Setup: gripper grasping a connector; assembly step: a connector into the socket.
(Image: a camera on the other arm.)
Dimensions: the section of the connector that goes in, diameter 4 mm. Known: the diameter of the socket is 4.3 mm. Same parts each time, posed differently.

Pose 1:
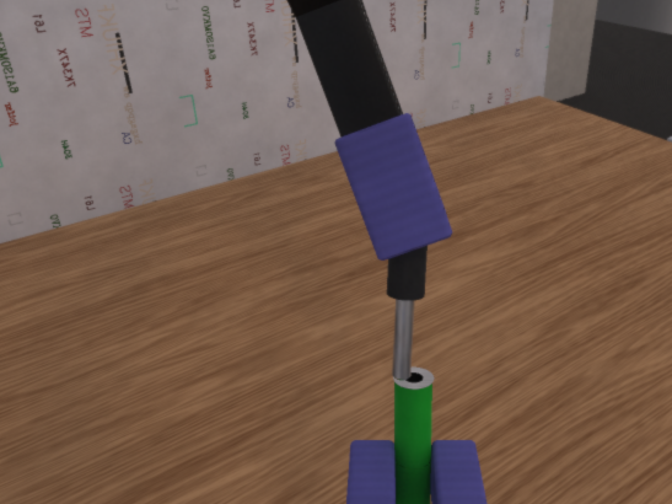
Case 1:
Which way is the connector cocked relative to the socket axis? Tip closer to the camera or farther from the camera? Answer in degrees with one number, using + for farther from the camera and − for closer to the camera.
-5

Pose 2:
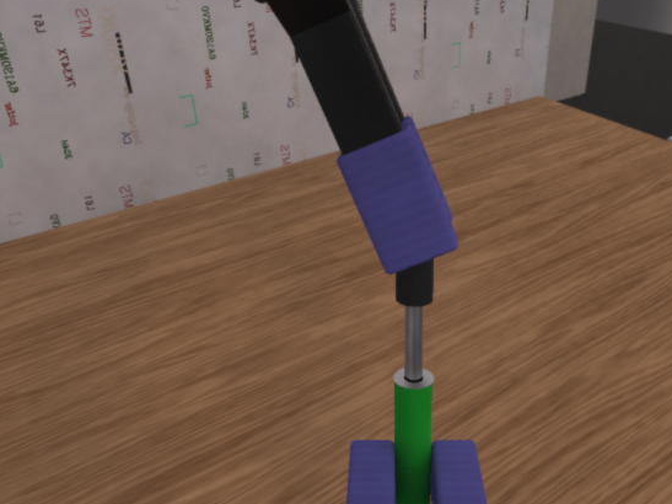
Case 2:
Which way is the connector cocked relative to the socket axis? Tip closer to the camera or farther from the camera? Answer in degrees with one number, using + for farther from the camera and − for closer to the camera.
0

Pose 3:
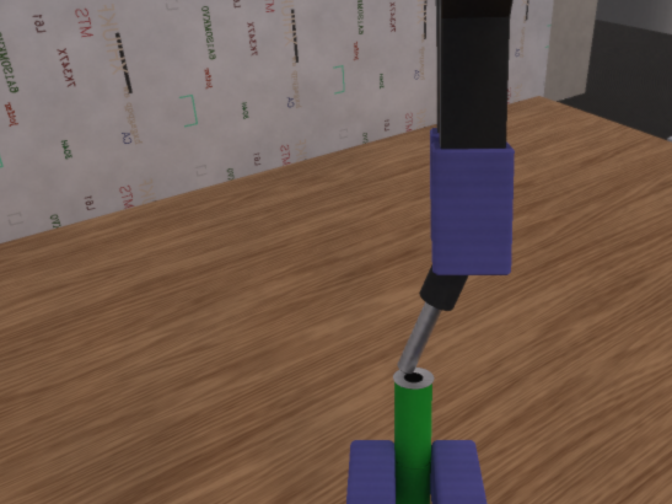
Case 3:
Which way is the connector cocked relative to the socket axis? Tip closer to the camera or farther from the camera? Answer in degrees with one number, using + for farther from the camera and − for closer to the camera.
2

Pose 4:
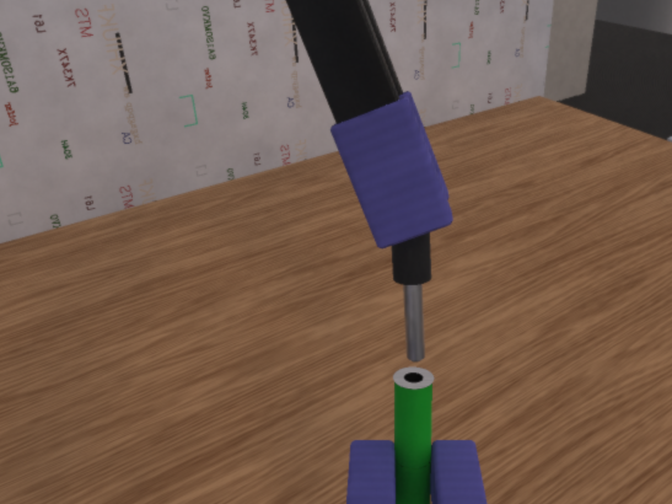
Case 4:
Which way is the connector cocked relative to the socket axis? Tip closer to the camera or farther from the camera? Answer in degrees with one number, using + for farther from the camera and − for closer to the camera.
0

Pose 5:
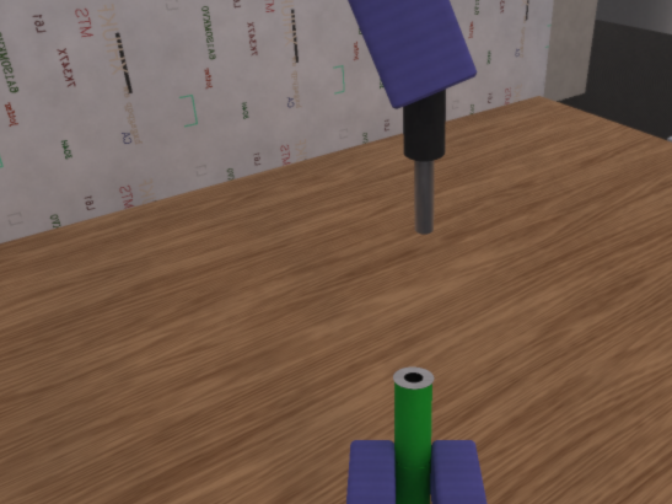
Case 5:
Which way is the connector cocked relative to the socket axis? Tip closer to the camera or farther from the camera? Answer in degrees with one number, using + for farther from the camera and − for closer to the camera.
16

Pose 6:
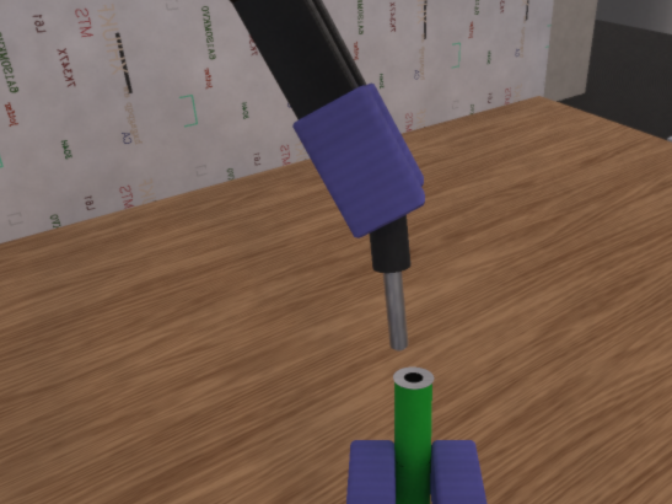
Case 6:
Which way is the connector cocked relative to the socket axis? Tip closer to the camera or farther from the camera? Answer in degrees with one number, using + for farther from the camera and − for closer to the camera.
-1

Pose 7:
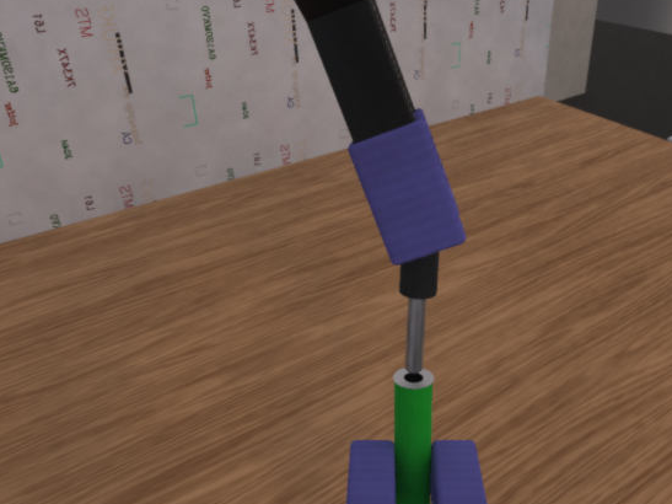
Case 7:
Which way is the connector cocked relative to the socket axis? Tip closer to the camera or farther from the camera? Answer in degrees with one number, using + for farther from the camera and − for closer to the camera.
0

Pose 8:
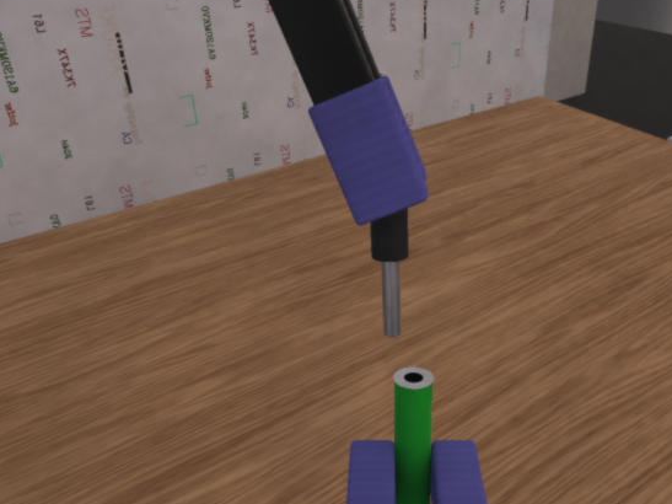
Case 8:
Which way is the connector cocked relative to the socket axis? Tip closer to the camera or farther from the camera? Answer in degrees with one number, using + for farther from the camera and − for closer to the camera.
-1
